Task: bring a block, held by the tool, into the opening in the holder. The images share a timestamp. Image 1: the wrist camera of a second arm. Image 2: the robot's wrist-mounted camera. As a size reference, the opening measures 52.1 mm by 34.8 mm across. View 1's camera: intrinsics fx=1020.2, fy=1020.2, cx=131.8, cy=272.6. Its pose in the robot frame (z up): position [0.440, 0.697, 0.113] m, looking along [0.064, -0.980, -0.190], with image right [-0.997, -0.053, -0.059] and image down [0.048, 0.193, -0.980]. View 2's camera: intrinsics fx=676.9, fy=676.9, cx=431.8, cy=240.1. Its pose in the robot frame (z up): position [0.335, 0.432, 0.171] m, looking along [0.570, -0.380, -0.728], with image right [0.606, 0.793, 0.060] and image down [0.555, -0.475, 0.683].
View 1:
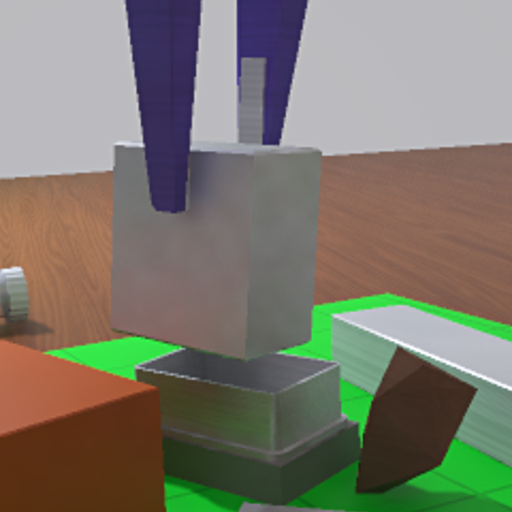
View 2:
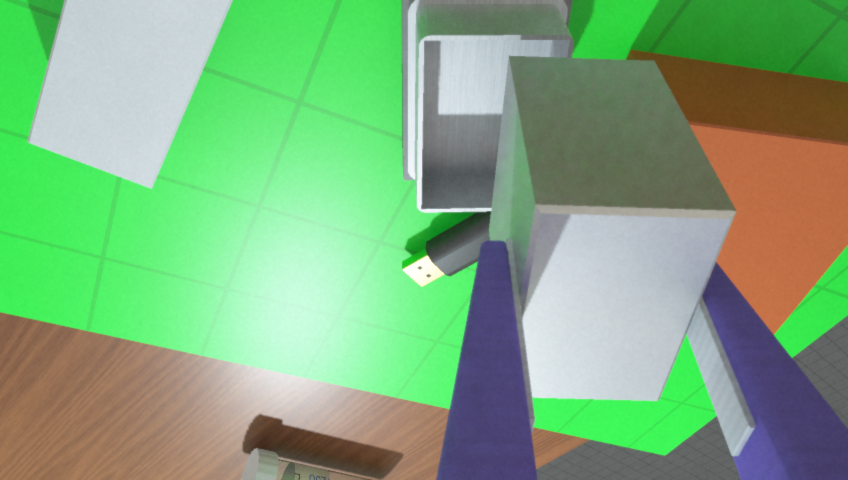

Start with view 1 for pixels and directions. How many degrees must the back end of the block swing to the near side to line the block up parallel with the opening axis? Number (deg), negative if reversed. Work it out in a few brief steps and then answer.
If it were straight, the block would be seen about 75° from end-on
It's seen about 77° from end-on
Its back end leans 77 - 75 = 2° to the far side, so its leading end points to the near side
Answer: +2
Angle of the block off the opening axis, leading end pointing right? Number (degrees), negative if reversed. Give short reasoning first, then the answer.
Leading end at [209, 337]
50 mm back along its center line: [215, 167]
If it were straight, that would be at [201, 168]
The difference has a component of 14.3 px right
At about 3.5 px/mm, that's 14.3 / 3.5 = 4.1 mm
Its back end leans asin(4.1 / 50) = 5° that way, so its leading end points left
Answer: -5
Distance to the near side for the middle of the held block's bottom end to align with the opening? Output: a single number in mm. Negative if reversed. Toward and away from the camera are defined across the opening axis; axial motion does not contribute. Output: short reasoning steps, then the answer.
View 1: leading end at [209, 337], opening at [235, 365]
View 2: leading end at [563, 150], opening at [488, 132]
Let g be the gap along the axis, d the offset away from view 1's camera, and s the offset to the right in view 1
s ≈ -7.6 mm
In view 1 it looks 8.4 mm out along the axis: 0.96 g + 0.28 d = 8.4
In view 2 it looks 17.0 mm across the axis (right is positive): -0.92 d - 0.39 s = 17.0
Solving: g = 13.2 mm, d = -15.3 mm
Answer: -15.3
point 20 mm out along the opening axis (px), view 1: [232, 302]
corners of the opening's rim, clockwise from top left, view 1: [136, 366], [203, 341], [337, 363], [273, 393]
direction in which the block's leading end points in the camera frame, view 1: [-0.02, 0.98, 0.17]
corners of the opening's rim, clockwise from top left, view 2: [424, 40], [570, 39], [540, 206], [421, 209]
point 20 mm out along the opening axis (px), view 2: [498, 179]
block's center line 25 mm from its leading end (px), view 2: [579, 213]
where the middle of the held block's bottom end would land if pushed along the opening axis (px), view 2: [553, 121]
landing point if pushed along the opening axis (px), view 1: [211, 380]
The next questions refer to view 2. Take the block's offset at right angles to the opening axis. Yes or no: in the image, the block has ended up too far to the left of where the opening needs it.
No
